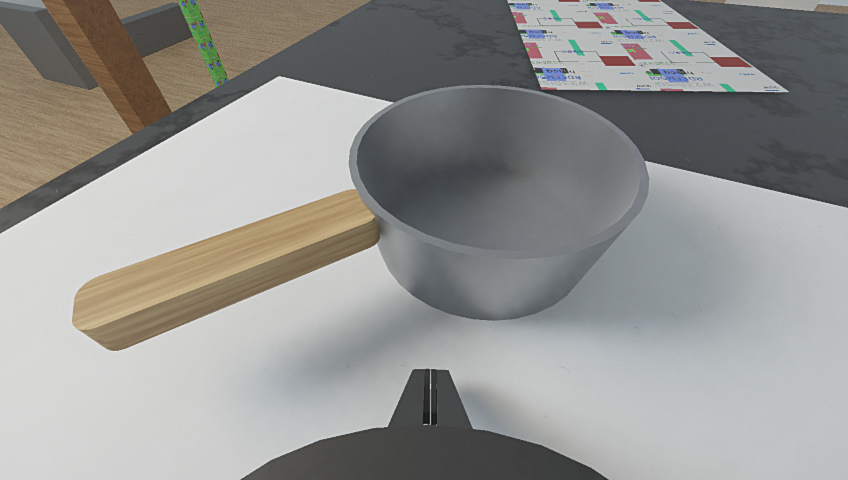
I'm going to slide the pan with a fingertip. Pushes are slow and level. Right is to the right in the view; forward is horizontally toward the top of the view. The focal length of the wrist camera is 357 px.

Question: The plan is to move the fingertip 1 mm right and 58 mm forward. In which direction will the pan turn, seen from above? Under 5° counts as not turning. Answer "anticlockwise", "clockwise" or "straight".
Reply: clockwise
